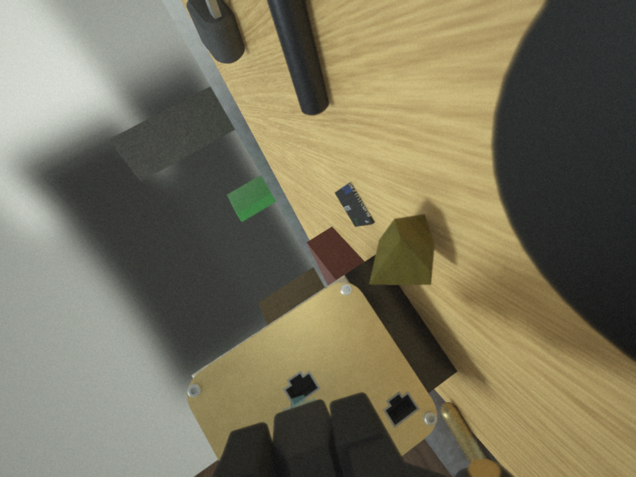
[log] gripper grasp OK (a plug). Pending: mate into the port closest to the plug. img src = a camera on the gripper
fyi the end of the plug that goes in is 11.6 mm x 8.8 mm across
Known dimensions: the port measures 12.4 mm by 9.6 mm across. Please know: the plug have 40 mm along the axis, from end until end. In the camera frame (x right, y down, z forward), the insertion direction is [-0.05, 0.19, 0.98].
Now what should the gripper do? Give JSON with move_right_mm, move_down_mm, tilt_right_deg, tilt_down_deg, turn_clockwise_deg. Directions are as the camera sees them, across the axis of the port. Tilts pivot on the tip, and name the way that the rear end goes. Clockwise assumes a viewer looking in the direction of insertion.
{"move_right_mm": 0.1, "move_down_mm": 0.0, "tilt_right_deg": -4, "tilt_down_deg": 0, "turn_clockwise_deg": -17}
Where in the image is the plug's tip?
(301,412)
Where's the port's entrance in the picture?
(301,388)
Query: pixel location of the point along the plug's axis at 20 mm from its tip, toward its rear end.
(305,435)
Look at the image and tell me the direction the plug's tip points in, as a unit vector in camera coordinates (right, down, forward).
[-0.11, 0.19, 0.98]
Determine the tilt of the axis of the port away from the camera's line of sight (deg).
14
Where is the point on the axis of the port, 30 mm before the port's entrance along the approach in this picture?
(301,411)
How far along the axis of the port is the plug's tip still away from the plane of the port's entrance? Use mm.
Unclear when looking along the axis: about 19 to 36 mm. A side view would settle it.
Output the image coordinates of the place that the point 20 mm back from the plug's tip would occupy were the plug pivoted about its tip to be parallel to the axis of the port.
(301,436)
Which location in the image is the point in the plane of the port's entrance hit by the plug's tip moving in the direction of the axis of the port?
(301,388)
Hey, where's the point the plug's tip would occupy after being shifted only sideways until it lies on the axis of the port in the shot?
(301,412)
